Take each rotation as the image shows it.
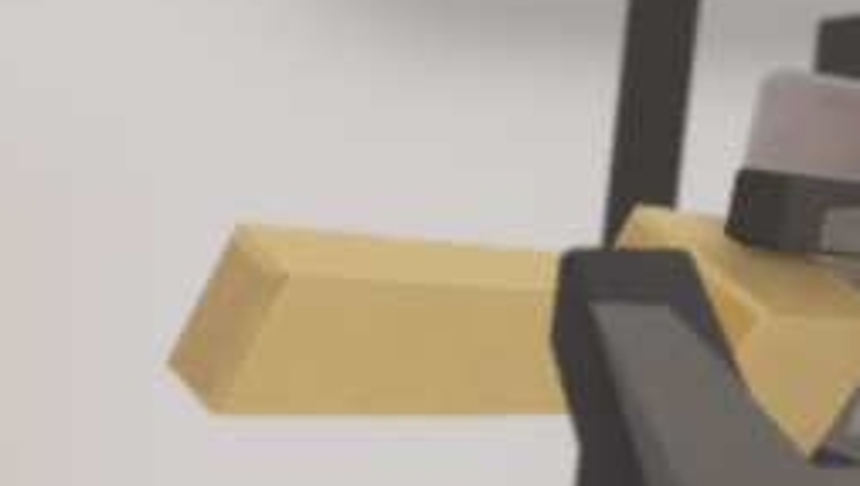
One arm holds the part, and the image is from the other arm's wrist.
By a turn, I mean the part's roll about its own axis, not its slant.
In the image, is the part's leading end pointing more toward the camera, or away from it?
toward
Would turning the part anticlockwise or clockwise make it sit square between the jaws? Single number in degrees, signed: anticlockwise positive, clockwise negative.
22.4
